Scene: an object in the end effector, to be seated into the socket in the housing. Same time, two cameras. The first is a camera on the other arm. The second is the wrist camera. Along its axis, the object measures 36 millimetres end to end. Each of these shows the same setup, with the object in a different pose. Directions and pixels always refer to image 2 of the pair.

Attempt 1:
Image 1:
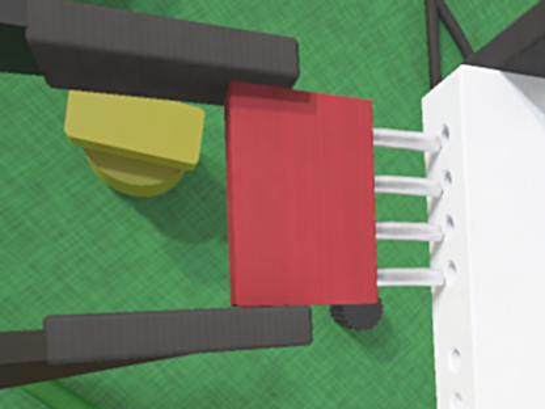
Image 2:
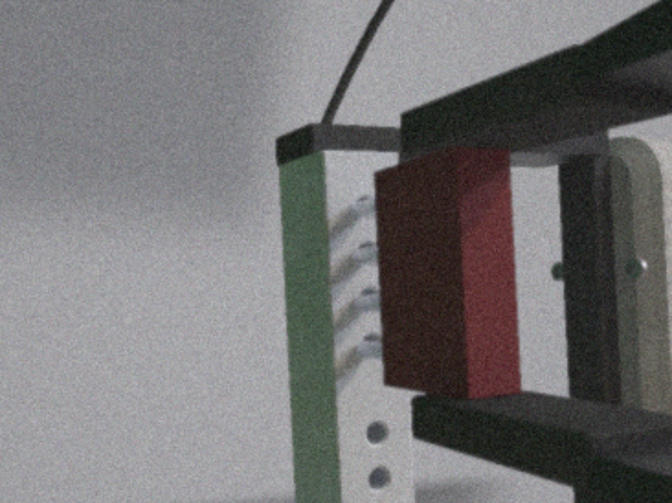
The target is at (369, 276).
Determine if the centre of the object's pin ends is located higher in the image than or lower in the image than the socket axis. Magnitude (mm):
1 mm lower

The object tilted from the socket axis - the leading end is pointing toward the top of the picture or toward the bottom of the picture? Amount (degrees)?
1 degree down

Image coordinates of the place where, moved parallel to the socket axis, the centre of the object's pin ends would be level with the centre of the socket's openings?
(359, 280)

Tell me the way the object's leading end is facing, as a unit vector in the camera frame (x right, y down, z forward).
[-0.42, 0.03, 0.91]

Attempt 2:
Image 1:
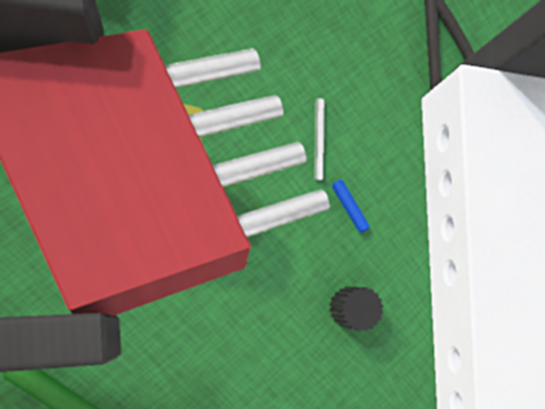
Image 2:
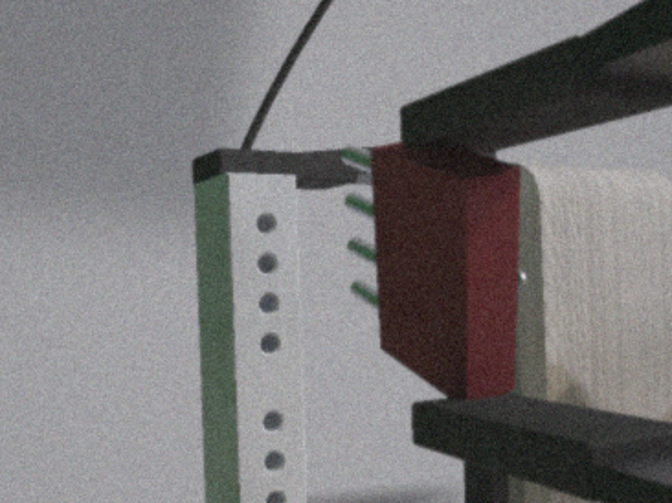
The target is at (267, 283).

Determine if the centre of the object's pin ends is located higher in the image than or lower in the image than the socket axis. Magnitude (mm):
10 mm higher

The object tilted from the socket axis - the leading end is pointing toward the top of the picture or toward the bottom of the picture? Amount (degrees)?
20 degrees up

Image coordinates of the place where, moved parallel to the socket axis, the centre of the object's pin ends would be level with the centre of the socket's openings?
(282, 234)

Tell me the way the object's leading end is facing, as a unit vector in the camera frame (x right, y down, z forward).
[-0.48, -0.32, 0.82]

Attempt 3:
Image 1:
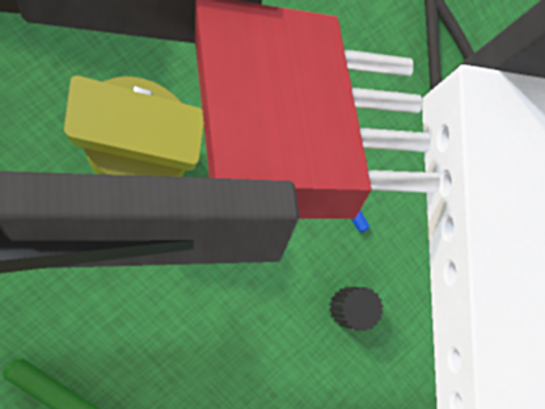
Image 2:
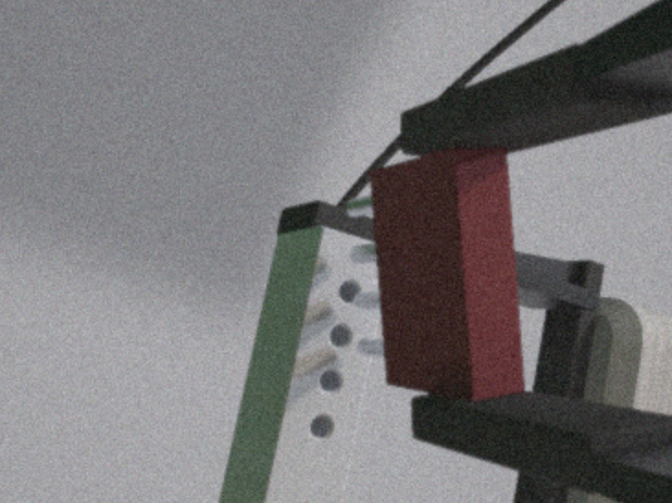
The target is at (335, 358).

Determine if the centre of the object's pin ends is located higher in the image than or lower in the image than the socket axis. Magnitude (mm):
14 mm higher

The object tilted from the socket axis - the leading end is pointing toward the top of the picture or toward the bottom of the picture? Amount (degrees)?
1 degree up

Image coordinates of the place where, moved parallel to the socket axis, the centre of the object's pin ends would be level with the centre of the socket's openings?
(349, 278)

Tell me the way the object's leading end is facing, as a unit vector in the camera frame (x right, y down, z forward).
[-0.44, 0.02, 0.90]

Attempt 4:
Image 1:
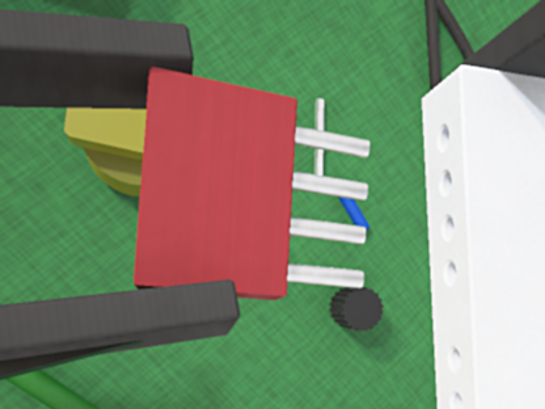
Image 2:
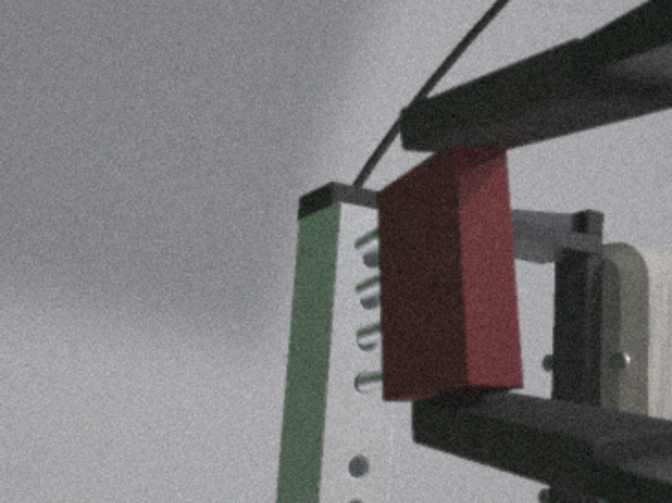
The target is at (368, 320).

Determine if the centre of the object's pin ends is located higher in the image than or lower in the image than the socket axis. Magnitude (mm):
1 mm higher

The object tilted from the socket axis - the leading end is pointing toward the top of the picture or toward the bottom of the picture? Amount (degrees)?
7 degrees down

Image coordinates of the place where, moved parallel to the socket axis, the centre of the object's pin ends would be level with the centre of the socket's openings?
(331, 318)

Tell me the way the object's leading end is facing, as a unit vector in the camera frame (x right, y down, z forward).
[-0.41, 0.23, 0.88]
